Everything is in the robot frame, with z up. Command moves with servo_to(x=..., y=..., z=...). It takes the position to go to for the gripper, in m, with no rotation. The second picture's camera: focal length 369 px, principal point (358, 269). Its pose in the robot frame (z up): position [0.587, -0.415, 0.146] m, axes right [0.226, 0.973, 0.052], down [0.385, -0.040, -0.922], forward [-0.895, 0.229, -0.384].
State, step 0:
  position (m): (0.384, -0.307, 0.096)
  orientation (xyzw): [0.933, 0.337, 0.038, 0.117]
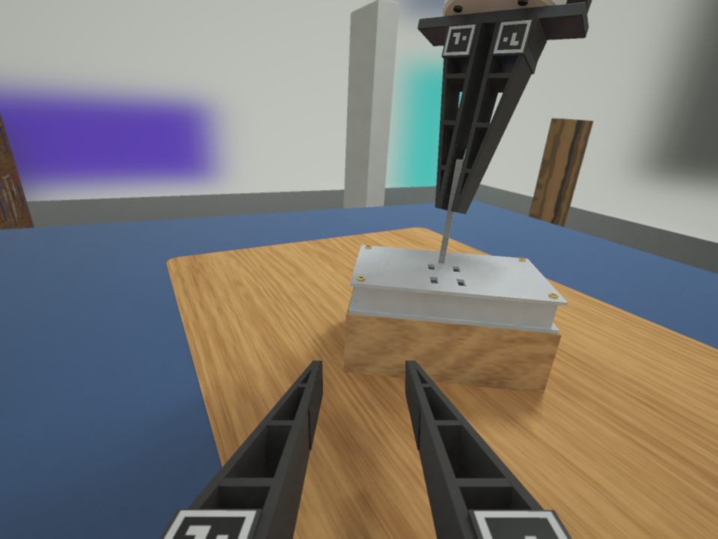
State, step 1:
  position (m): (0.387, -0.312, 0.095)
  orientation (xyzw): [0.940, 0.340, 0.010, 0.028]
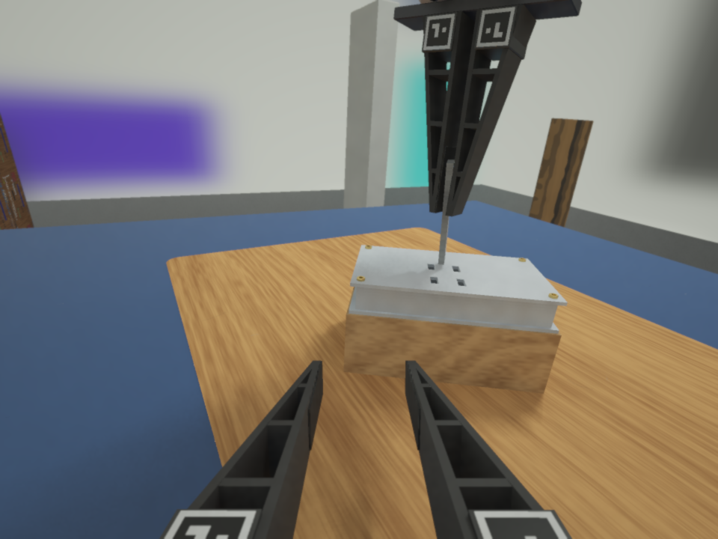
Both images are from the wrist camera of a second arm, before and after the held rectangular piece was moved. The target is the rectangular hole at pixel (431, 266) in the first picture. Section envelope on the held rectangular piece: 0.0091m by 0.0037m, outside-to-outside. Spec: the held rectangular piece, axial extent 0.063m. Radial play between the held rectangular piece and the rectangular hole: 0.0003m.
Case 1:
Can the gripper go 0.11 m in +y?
servo_to(x=0.387, y=-0.202, z=0.095)
